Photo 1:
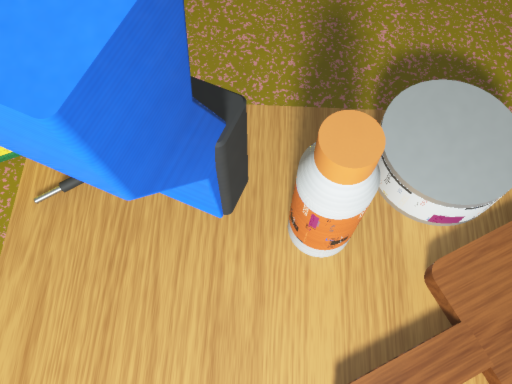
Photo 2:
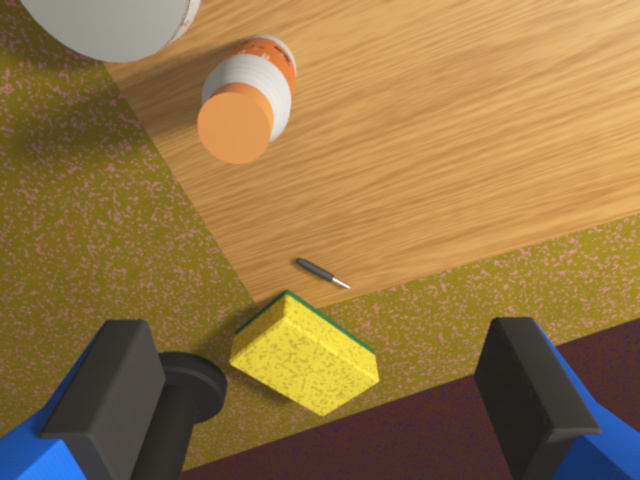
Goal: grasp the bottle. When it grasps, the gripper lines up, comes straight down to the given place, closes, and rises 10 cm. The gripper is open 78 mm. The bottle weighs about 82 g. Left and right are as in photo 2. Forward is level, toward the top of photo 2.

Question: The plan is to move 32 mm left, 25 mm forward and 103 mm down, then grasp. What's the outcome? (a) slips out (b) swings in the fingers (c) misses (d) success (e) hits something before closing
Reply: d

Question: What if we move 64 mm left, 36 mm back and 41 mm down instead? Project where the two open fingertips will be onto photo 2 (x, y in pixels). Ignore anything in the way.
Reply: (41, 332) and (252, 331)
